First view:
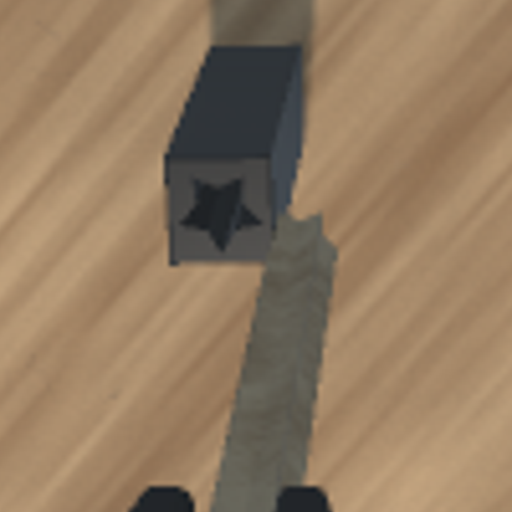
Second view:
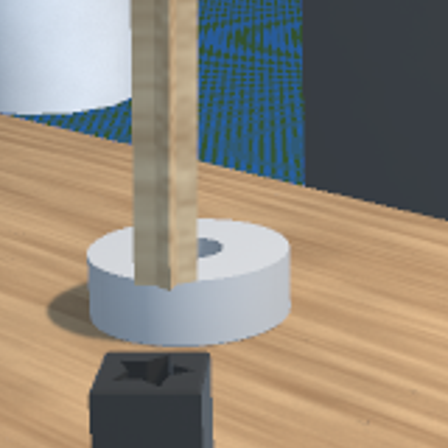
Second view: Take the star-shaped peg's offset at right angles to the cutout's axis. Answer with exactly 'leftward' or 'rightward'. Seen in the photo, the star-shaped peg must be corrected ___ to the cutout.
leftward

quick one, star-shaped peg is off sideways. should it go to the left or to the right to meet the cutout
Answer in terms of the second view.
to the left

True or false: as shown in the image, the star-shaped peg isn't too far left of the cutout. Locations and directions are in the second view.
True

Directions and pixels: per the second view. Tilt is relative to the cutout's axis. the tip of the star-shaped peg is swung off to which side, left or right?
left

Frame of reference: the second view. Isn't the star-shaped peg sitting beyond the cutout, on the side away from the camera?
Yes

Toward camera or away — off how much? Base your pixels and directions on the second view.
9 mm away from the camera.

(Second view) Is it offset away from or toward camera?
Away
